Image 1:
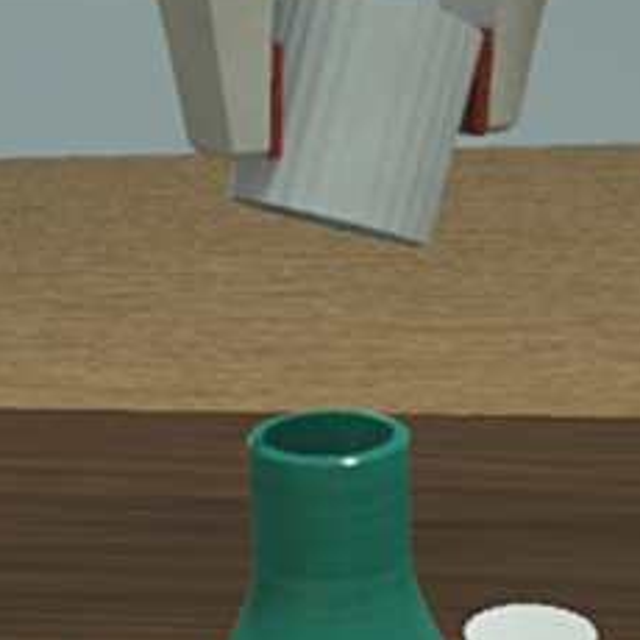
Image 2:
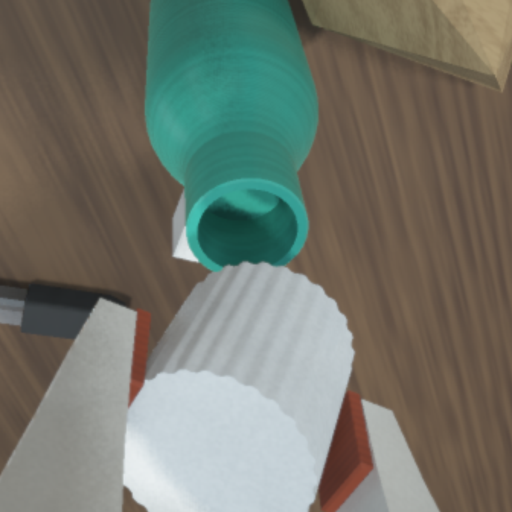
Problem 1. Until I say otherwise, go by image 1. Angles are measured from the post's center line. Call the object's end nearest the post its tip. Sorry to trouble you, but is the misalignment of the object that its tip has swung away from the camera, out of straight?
No

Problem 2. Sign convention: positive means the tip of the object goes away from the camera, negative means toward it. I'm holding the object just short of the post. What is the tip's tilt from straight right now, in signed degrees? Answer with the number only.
-15

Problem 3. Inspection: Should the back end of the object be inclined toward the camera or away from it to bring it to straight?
The back end should be inclined 15° toward the camera.

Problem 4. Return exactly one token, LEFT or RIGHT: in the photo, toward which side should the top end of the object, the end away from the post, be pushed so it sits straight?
LEFT

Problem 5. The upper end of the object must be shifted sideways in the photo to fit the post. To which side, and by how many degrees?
Left, 16°

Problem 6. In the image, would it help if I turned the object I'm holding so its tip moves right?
Yes

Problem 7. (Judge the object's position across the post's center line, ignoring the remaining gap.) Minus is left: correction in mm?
-0.7 mm

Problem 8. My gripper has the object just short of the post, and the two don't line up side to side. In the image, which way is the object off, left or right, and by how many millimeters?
Right, 0.7 mm

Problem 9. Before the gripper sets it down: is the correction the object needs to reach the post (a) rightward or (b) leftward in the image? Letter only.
b

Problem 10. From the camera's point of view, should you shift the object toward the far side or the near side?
The far side
